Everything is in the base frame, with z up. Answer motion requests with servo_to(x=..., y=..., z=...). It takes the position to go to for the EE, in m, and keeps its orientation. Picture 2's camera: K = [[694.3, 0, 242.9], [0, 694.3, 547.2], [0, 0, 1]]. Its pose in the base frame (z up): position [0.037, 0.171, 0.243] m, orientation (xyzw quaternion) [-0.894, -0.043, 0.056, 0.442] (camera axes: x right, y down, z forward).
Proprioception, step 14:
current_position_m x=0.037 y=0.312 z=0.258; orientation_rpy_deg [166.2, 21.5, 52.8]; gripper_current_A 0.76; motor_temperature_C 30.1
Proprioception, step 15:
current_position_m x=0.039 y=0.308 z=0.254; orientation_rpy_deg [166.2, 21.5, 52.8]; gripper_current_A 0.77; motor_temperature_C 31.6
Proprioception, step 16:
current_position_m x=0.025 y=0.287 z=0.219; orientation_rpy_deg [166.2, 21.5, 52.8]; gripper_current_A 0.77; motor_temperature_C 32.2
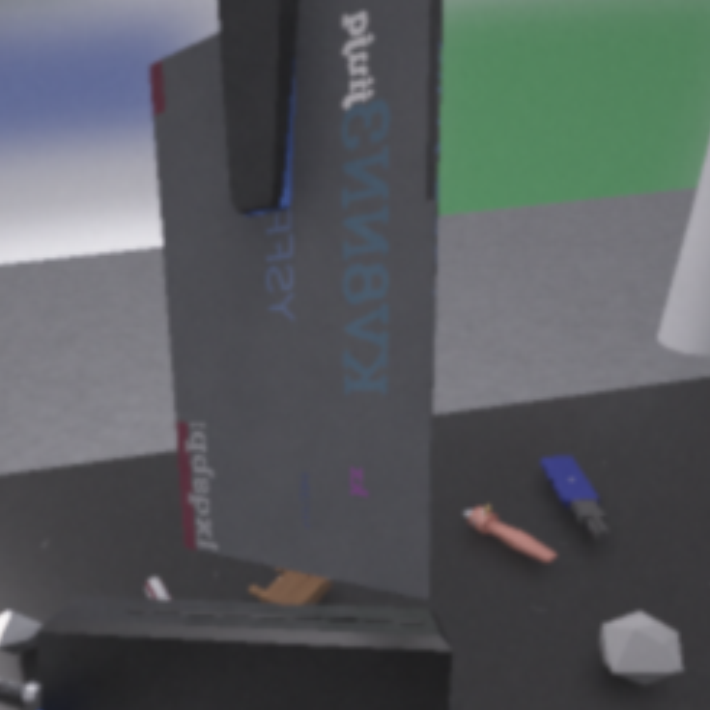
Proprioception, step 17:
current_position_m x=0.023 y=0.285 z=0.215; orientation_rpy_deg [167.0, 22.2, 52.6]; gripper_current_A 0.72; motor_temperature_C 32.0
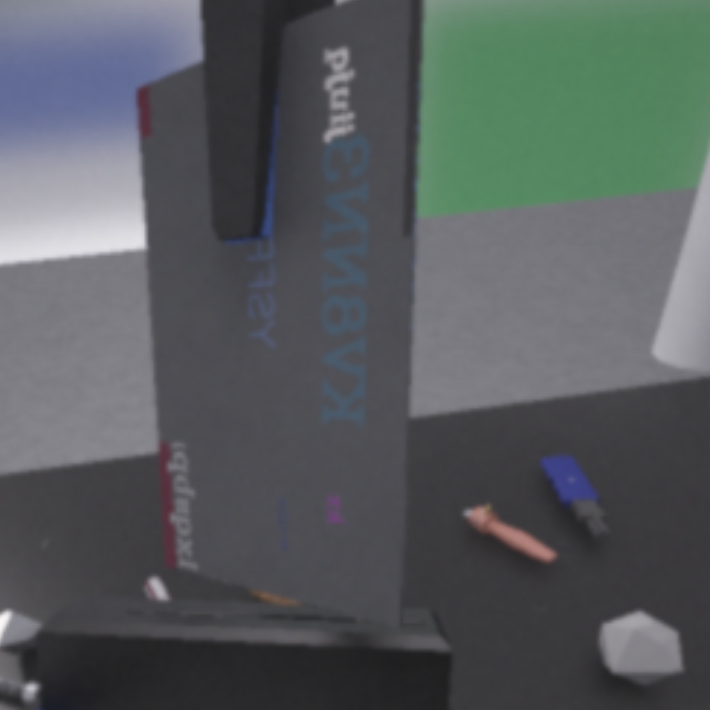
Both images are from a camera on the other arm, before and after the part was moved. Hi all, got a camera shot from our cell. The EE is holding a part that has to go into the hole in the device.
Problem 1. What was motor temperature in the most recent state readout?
32.0 C
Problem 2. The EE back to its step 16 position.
servo_to(x=0.025, y=0.287, z=0.219)
